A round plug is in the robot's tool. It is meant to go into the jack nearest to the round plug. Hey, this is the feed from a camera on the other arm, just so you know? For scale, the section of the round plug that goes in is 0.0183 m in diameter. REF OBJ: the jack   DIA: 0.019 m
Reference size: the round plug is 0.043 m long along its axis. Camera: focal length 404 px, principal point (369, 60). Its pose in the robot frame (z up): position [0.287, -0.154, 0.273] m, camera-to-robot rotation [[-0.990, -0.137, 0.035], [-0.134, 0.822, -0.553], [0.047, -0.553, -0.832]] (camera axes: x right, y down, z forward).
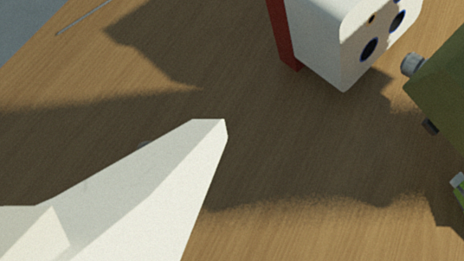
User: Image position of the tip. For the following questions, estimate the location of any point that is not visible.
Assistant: (404, 60)

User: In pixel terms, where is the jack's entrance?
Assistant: (369, 49)

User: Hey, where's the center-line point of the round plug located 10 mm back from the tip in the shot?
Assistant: (416, 67)

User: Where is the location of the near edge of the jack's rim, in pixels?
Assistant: (365, 47)

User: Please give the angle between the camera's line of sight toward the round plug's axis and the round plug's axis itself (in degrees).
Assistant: 75 degrees

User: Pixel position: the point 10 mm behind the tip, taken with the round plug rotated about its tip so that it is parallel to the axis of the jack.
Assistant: (415, 68)

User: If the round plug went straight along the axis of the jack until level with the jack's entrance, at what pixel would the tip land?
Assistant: (376, 42)

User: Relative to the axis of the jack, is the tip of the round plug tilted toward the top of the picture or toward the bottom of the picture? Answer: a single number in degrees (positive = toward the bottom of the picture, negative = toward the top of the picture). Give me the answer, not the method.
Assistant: 4

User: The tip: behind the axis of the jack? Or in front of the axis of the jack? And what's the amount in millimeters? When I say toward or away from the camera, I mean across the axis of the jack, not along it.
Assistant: Behind, 4.2 mm

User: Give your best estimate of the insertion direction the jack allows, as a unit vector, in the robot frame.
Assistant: [0.86, -0.52, 0.00]

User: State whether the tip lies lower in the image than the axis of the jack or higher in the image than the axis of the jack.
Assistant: Higher

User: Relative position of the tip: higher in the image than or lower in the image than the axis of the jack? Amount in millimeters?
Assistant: Higher, 7.8 mm

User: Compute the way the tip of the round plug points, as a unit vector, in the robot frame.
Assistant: [0.88, -0.47, -0.04]

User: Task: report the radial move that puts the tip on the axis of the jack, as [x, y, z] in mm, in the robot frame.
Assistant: [4.5, 7.6, -0.4]
